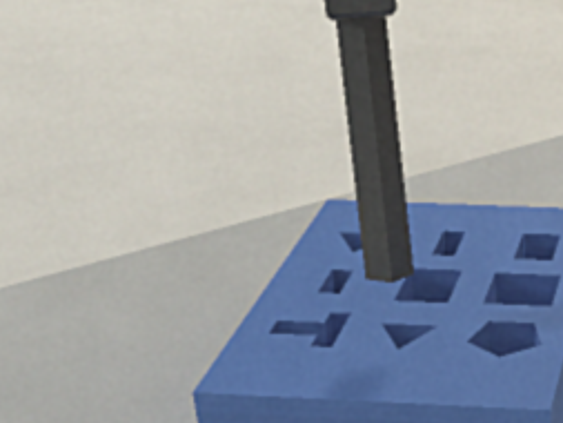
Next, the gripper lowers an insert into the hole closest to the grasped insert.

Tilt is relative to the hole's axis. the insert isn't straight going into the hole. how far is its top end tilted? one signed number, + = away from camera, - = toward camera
+18°
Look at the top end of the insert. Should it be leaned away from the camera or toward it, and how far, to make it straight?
Toward the camera, 18 degrees
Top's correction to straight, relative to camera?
18° toward the camera.
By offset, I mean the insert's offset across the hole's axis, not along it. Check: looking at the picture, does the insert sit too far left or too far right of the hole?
Too far left
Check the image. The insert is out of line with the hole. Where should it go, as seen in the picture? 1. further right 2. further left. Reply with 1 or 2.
1
